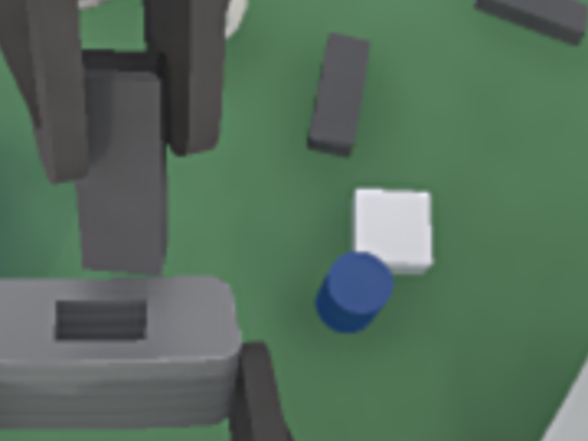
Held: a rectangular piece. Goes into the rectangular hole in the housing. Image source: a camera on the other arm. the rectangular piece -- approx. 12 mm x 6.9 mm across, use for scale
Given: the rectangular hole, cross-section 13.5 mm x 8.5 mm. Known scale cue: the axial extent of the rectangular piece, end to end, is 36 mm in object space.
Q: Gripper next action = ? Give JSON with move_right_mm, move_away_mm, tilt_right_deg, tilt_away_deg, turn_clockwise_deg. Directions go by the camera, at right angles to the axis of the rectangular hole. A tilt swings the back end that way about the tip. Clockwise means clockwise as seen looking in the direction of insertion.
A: {"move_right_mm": -3.5, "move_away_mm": -10.9, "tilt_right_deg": 2, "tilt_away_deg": 2, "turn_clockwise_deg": -11}

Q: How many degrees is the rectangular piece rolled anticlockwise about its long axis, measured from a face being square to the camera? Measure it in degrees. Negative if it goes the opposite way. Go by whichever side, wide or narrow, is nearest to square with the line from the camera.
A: -11

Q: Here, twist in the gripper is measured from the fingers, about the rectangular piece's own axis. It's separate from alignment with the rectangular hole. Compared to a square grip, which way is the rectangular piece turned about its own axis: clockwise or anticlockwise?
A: Clockwise
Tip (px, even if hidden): (125,261)
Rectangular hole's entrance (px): (101,320)
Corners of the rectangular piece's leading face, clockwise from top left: (95,246), (161,252), (157,275), (89,270)
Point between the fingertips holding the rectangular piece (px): (121,153)
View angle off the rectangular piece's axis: 46 degrees
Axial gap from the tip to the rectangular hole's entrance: 0.002 m
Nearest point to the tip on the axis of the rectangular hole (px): (101,311)
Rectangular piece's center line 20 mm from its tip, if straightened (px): (127,155)
